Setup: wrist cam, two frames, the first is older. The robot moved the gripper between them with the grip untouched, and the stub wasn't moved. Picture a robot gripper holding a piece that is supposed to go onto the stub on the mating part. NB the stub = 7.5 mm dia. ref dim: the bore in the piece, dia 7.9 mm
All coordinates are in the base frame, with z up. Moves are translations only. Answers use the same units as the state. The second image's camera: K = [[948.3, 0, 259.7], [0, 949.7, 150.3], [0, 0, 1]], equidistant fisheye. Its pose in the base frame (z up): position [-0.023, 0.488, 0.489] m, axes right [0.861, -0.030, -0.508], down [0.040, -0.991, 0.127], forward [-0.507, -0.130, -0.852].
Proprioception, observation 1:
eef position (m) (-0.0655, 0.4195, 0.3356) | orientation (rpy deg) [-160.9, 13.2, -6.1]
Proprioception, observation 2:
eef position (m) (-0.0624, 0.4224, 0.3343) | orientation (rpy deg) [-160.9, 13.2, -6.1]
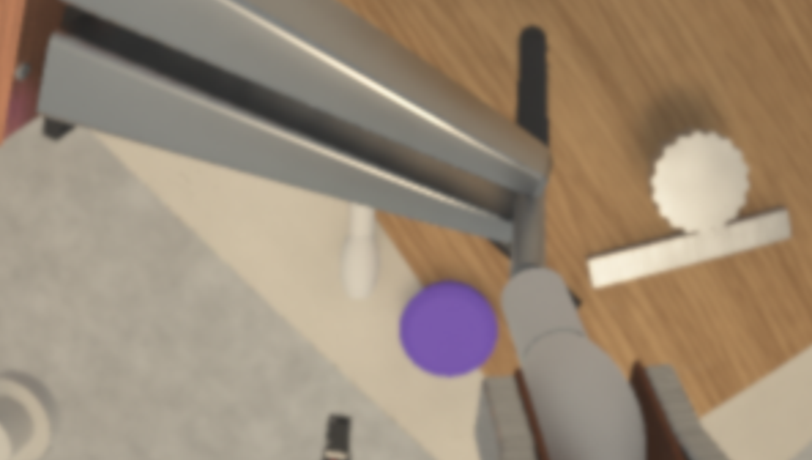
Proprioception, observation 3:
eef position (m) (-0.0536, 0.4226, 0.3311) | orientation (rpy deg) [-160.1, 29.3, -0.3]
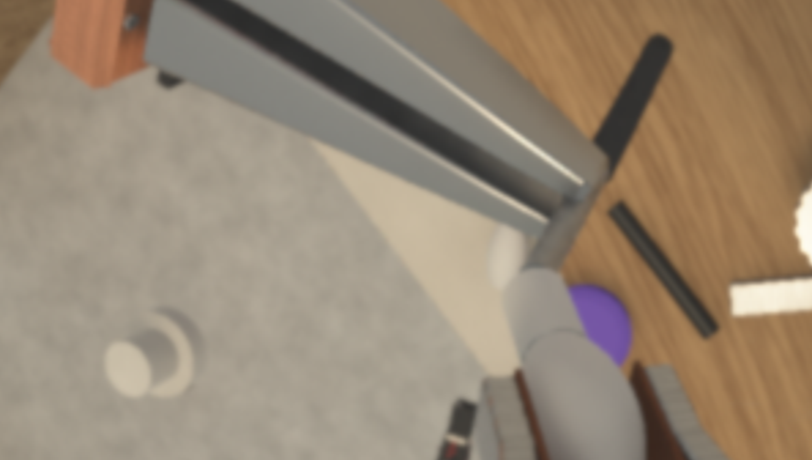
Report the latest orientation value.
[-160.1, 29.3, -0.3]
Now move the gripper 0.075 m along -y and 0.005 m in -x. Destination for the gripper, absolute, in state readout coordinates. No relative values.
(-0.0586, 0.3476, 0.3311)
